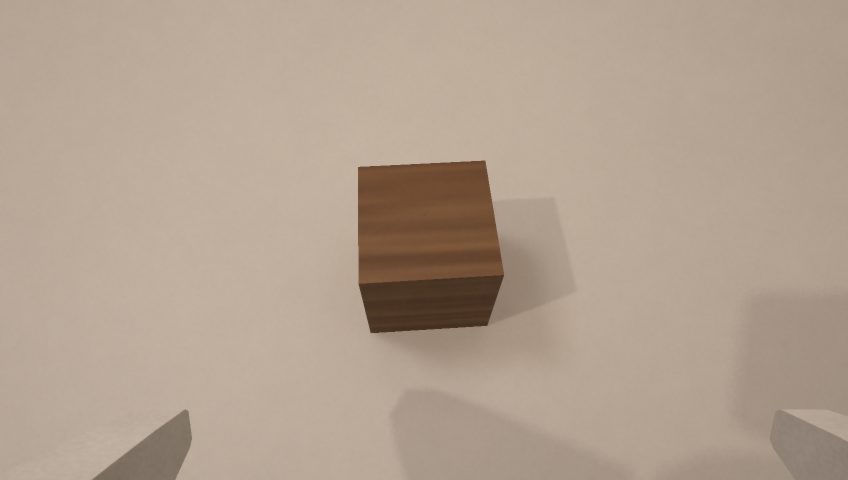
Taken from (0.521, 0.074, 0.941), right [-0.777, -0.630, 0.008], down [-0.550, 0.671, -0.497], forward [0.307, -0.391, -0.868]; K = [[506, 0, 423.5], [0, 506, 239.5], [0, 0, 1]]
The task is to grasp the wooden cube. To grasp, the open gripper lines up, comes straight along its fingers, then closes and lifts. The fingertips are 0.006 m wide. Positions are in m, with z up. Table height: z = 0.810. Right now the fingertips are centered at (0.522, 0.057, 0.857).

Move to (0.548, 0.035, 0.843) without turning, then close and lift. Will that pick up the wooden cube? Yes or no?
No
